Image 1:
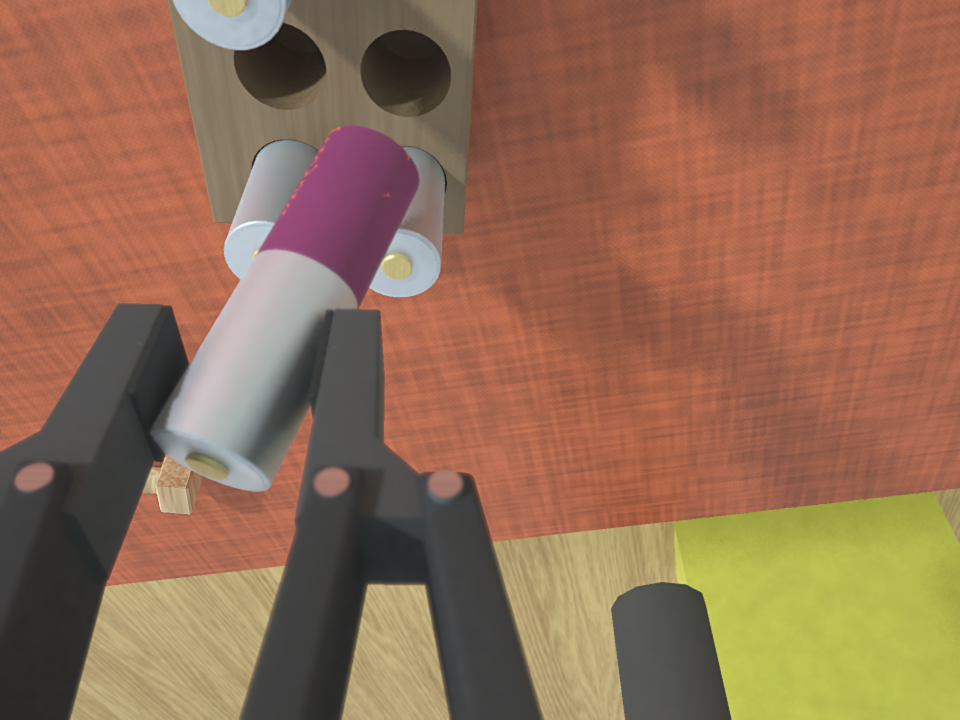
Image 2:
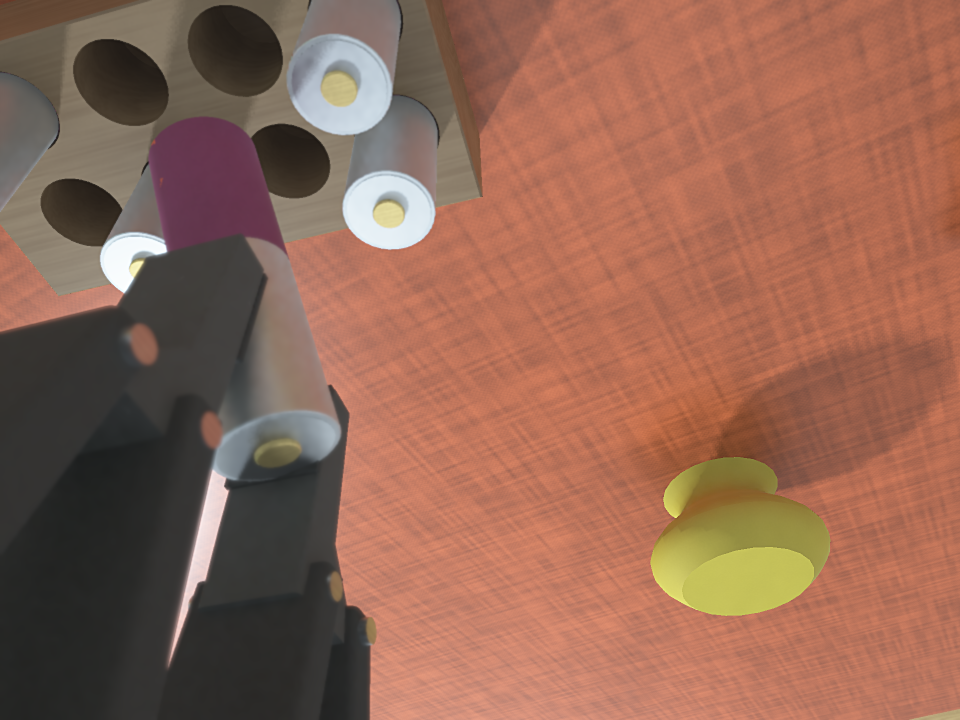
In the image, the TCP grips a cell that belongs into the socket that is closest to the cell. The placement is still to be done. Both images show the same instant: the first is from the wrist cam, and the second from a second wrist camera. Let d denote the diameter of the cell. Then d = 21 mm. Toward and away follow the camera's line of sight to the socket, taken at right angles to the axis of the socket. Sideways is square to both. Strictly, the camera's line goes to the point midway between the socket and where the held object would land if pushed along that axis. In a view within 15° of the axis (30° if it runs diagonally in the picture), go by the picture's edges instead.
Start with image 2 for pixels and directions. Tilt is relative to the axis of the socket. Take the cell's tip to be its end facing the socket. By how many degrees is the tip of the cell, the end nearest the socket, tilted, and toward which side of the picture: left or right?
23.3° to the left

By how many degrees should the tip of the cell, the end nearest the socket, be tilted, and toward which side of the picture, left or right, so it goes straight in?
23.3° to the right

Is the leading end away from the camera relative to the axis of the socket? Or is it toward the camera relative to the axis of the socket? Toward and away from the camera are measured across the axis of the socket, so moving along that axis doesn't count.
Away

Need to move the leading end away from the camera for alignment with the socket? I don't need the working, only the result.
No

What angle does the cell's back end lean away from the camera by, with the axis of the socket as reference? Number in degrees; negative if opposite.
0.8

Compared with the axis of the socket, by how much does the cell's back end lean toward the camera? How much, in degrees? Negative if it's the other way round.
-0.8
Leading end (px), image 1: (372, 164)
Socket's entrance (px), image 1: (405, 75)
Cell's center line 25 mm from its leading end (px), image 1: (322, 255)
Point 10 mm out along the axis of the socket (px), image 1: (403, 94)
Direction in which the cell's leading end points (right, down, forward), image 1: [0.31, -0.82, 0.49]
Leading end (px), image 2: (203, 157)
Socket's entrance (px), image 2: (235, 52)
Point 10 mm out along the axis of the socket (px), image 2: (227, 70)
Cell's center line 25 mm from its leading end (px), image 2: (225, 246)
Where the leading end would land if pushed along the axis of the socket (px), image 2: (243, 70)
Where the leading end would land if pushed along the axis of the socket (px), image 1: (387, 73)

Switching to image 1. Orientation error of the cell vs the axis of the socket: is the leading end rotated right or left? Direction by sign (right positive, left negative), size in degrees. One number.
15.2
